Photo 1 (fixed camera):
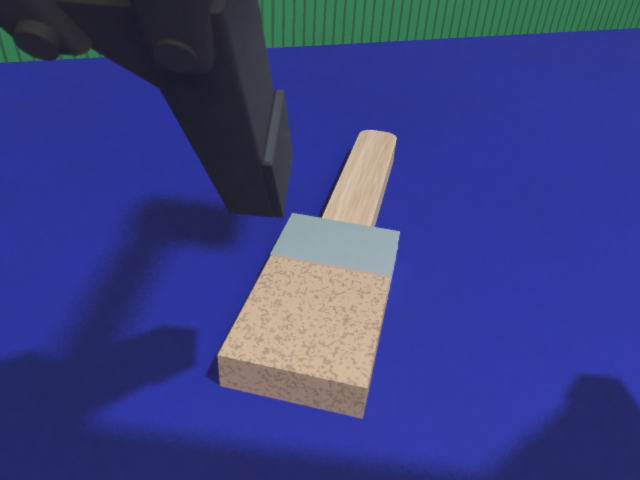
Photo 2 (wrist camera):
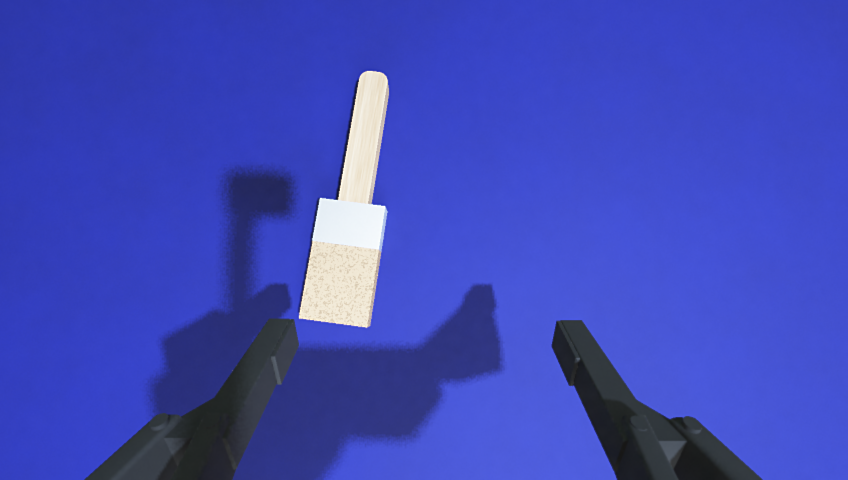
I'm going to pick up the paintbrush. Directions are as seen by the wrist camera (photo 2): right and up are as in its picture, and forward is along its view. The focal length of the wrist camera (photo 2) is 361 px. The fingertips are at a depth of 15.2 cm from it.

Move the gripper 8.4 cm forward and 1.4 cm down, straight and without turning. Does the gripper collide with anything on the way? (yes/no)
yes

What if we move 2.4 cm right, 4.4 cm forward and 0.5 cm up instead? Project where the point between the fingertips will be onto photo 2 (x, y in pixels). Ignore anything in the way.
[468, 301]

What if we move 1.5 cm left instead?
[390, 332]

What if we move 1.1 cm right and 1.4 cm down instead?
[452, 366]

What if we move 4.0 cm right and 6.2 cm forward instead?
[492, 305]

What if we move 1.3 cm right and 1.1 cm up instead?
[455, 306]

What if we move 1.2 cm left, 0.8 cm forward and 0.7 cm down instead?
[397, 342]

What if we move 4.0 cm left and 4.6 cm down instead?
[330, 441]

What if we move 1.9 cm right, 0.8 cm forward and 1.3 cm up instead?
[467, 297]
